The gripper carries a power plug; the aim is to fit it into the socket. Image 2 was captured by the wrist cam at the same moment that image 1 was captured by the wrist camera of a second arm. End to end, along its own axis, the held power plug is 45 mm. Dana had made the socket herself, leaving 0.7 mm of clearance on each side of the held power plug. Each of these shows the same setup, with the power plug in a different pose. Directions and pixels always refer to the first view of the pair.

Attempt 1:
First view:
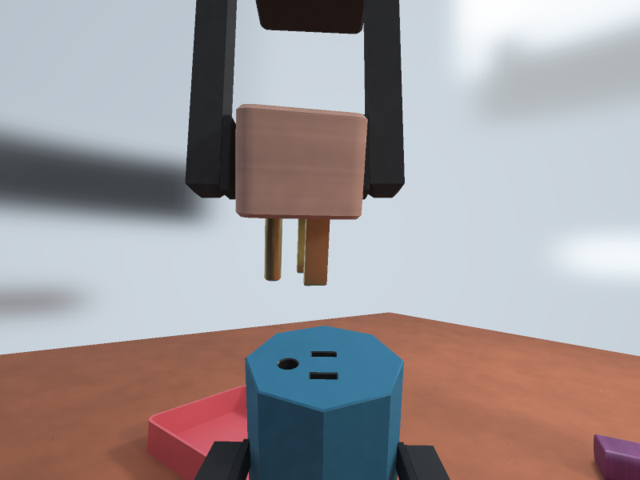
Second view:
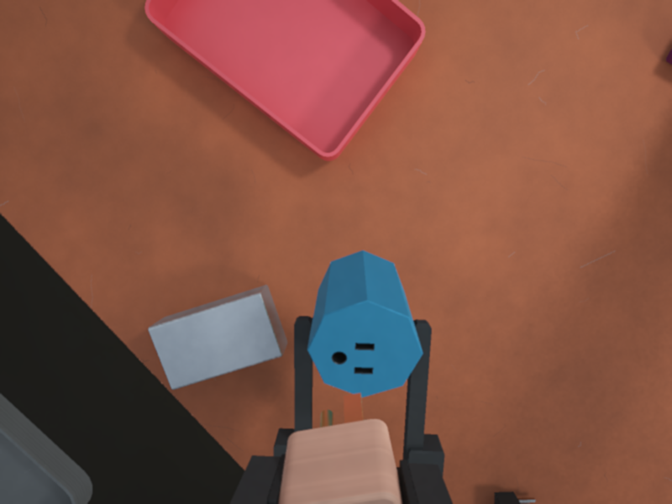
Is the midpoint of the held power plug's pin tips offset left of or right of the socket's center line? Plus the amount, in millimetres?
4.1 mm left

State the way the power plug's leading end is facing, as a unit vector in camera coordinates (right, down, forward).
[-0.04, 0.98, 0.18]

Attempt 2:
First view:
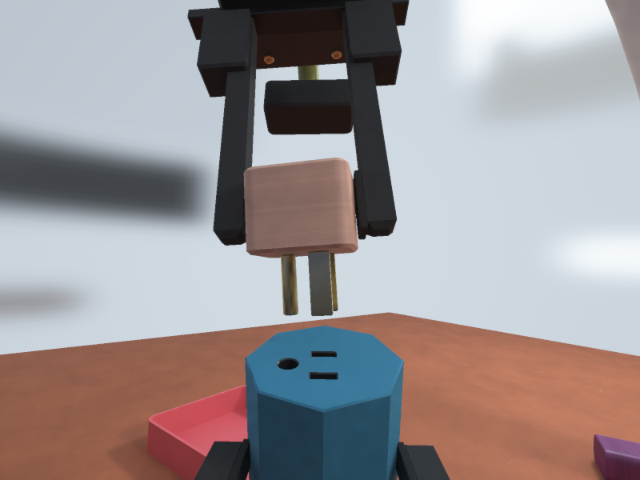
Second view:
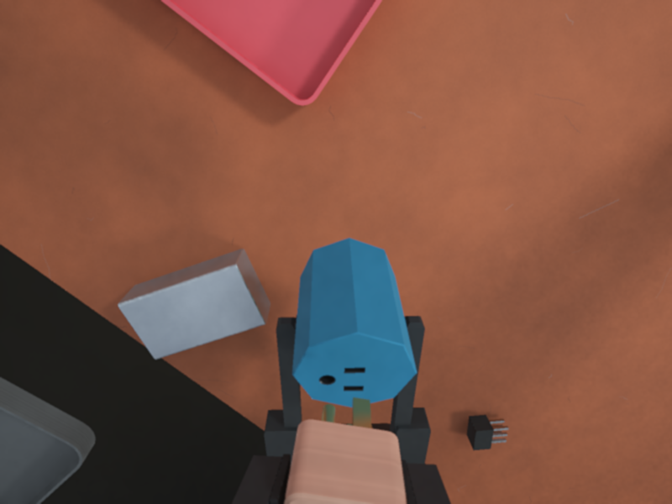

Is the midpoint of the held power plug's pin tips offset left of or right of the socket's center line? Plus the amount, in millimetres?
0.7 mm right

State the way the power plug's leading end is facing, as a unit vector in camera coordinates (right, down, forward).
[0.06, 0.99, -0.11]
